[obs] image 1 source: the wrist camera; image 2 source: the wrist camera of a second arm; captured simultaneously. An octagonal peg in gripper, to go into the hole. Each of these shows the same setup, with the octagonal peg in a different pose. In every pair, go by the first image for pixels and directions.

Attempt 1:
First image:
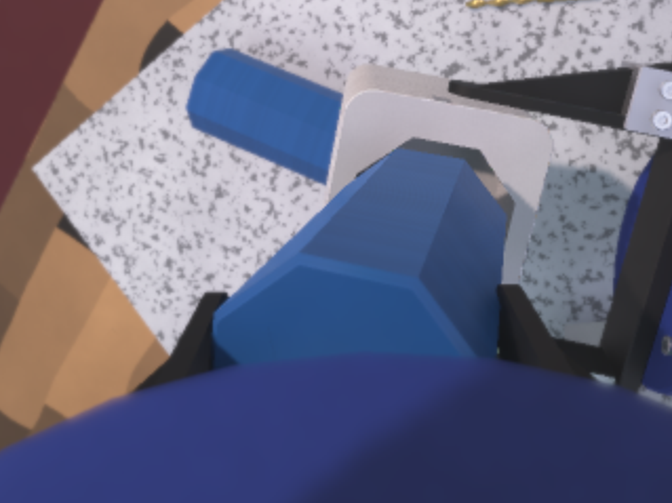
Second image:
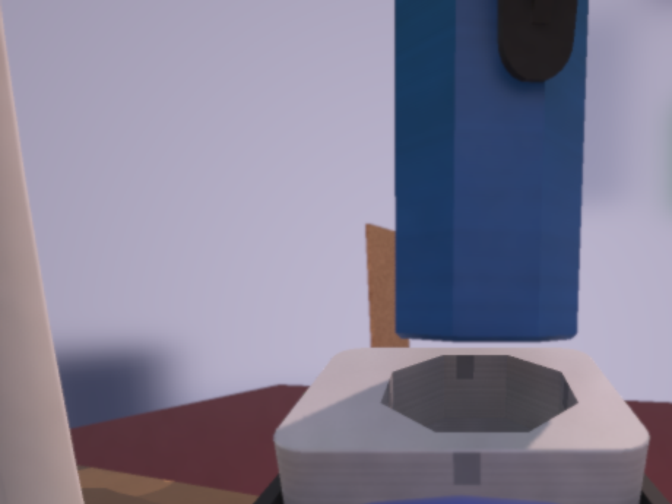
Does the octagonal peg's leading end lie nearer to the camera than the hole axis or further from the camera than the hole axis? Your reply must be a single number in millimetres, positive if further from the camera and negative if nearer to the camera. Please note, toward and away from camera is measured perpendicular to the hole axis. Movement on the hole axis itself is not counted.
-2.5
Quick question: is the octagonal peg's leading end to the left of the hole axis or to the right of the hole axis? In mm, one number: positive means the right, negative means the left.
-2.7
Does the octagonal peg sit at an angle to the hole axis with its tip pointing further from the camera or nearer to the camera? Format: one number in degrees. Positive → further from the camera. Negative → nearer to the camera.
7
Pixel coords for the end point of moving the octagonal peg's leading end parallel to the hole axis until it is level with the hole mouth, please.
(416, 214)

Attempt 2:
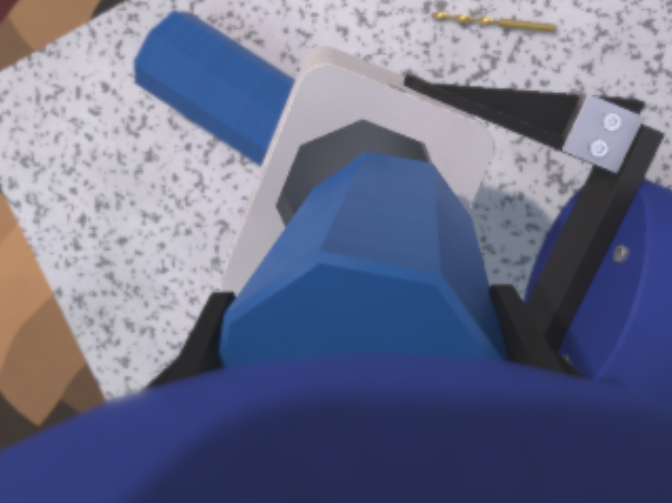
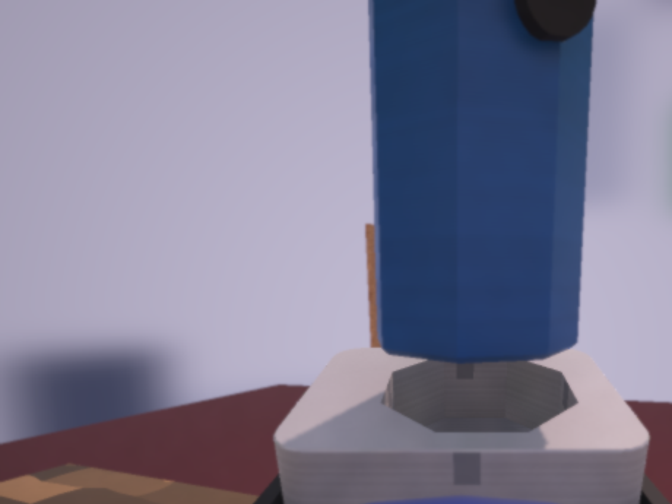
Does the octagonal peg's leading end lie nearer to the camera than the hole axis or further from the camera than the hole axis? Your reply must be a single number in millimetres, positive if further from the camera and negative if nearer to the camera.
4.4
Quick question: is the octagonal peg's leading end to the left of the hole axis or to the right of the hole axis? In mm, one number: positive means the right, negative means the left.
4.1
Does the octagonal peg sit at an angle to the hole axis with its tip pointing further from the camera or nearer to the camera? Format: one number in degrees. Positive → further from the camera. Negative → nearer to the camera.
6
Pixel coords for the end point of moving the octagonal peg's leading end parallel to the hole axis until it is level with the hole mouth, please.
(381, 215)

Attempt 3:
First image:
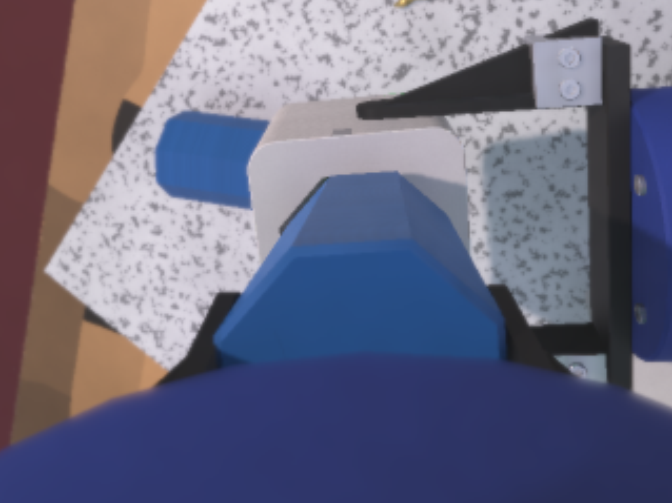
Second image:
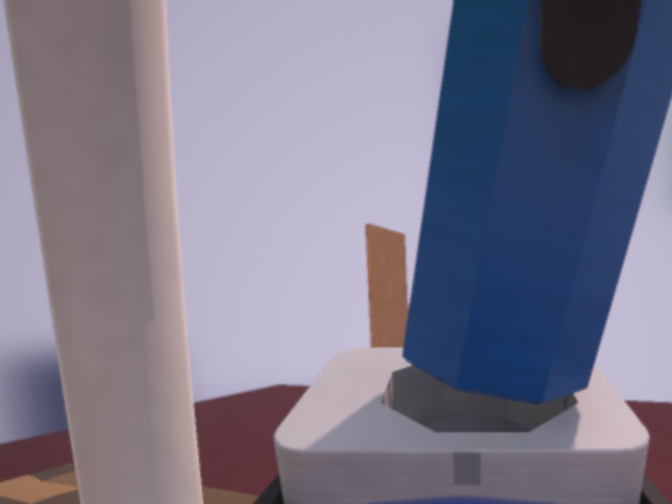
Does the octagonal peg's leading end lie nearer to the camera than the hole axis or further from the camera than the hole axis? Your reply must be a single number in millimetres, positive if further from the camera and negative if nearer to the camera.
-3.1
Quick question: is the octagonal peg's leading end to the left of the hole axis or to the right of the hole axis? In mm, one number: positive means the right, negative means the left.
1.3
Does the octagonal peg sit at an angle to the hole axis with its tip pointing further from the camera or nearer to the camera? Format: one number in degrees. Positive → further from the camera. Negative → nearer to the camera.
10
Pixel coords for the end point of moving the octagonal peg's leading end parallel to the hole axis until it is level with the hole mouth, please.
(369, 241)

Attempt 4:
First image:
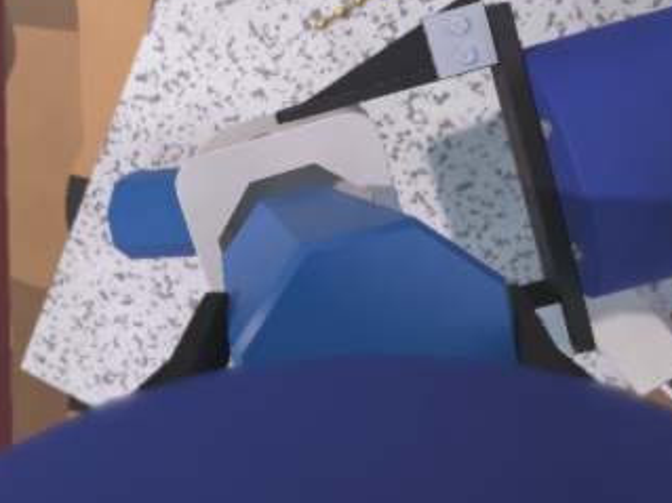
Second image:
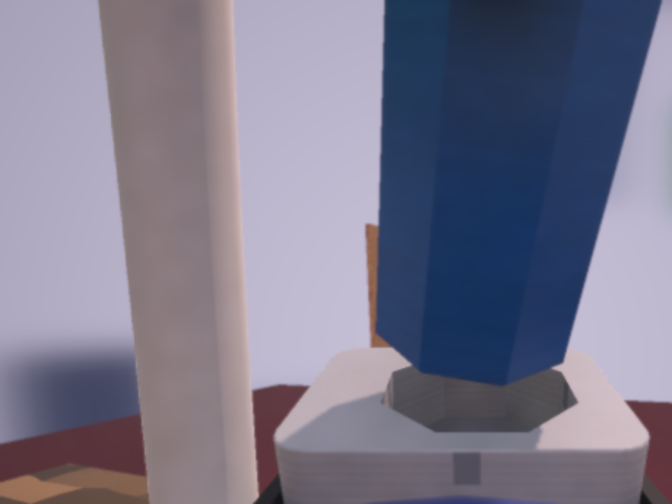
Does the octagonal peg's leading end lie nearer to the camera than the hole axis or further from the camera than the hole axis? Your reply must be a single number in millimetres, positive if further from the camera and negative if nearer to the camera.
1.5
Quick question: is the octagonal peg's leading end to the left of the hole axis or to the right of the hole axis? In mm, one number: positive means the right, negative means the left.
0.5
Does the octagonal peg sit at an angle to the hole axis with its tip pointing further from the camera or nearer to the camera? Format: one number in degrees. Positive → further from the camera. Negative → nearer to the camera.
10
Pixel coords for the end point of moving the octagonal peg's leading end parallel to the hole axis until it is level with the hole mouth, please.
(307, 253)

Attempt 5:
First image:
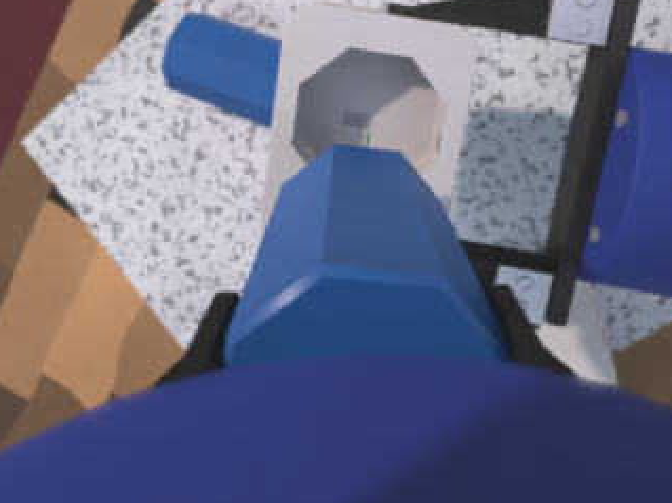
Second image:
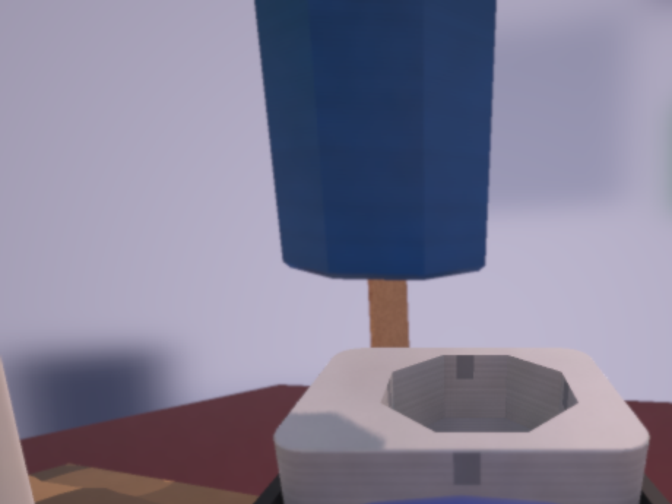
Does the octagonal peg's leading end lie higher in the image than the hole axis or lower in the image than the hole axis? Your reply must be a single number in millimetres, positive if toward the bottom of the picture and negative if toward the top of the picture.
18.5
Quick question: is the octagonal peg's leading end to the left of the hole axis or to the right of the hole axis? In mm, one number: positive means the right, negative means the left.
-3.2
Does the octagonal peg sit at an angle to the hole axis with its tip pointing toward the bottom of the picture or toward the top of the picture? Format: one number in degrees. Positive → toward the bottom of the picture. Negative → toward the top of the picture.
1
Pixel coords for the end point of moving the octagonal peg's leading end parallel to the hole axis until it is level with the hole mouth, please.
(357, 188)

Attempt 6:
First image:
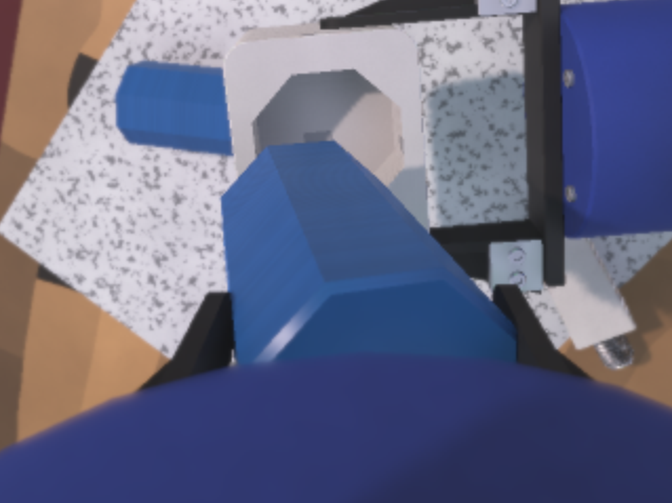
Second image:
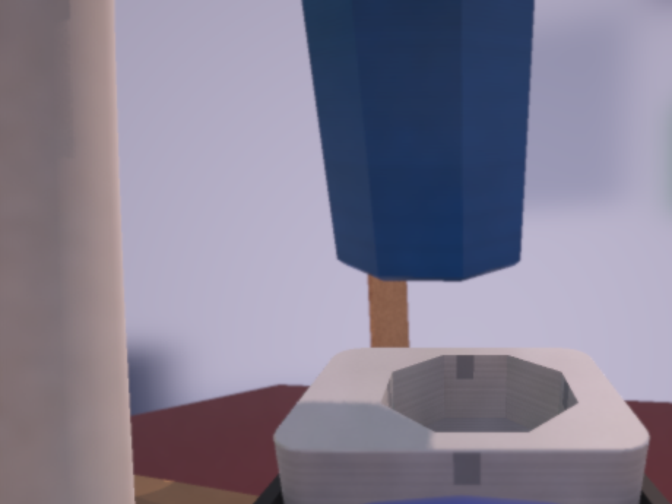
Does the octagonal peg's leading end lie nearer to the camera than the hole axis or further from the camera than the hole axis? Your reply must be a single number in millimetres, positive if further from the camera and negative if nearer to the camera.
10.1
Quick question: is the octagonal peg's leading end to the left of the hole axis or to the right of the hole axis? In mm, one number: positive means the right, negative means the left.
-9.1
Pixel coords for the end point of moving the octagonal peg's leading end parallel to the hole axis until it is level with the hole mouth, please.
(302, 183)
